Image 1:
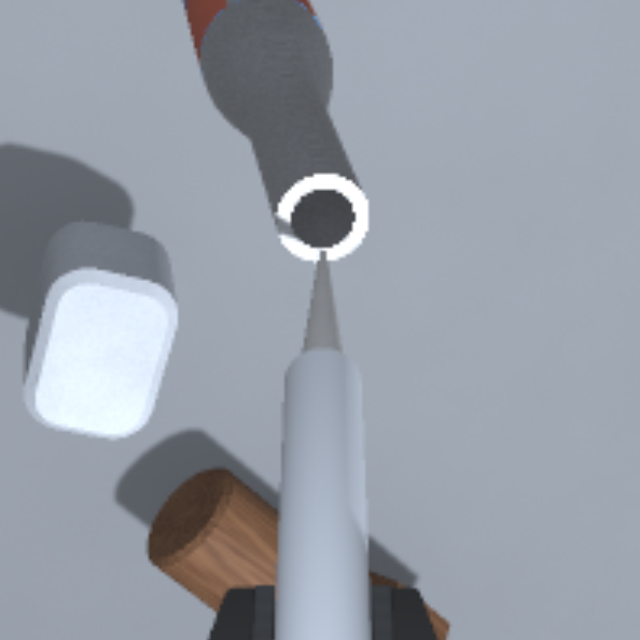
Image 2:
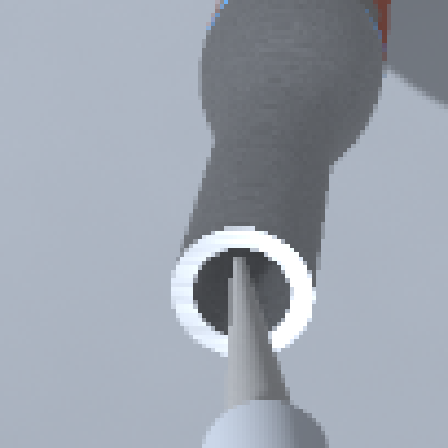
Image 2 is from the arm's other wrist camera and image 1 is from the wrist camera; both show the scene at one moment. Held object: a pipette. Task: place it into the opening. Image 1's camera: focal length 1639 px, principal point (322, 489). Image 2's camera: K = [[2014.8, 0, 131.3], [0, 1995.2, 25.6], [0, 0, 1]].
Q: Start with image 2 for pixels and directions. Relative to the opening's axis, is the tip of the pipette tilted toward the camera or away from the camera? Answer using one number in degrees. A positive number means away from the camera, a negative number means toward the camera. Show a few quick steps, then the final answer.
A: Tip at (239, 262)
30 mm back along its center line: (259, 413)
If it were straight, that would be at (202, 418)
The difference has a component of 15.4 px toward the camera
At about 11.74 px/mm, that's 15.4 / 11.74 = 1.3 mm
Its tail end leans asin(1.3 / 30) = 2° that way, so its tip points away from the camera
Answer: 2

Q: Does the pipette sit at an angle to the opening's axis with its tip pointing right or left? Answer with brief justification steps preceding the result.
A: Tip at (239, 262)
30 mm back along its center line: (259, 413)
If it were straight, that would be at (202, 418)
The difference has a component of 54.2 px right
At about 13.28 px/mm, that's 54.2 / 13.28 = 4.1 mm
Its tail end leans asin(4.1 / 30) = 8° that way, so its tip points left
Answer: left

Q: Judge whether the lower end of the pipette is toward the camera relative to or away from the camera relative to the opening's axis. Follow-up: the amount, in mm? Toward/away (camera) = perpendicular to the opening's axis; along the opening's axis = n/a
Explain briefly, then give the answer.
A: Image 2: tip at (239, 262), opening at (241, 293)
Image 1: tip at (322, 254), opening at (322, 218)
Let g be the gap along the axis, d the offset away from image 2's camera, and s the offset to the right in image 2
s ≈ -0.9 mm
In image 2 it looks -2.7 mm out along the axis: 0.42 g + 0.91 d + 0.01 s = -2.7
In image 1 it looks 4.6 mm out along the axis: 0.42 g - 0.74 d - 0.53 s = 4.6
Solving: g = 2.5 mm, d = -4.1 mm
Answer: 4.1 mm toward

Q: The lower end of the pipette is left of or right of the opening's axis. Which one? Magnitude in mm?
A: 0.9 mm left

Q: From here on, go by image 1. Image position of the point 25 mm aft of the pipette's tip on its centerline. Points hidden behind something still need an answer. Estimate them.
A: (322, 336)

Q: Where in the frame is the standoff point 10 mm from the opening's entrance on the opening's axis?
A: (333, 248)

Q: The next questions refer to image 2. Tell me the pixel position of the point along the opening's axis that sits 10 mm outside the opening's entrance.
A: (231, 340)

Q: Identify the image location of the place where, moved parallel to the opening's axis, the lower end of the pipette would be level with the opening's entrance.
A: (241, 251)

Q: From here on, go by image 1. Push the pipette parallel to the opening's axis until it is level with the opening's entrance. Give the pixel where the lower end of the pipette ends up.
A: (320, 246)
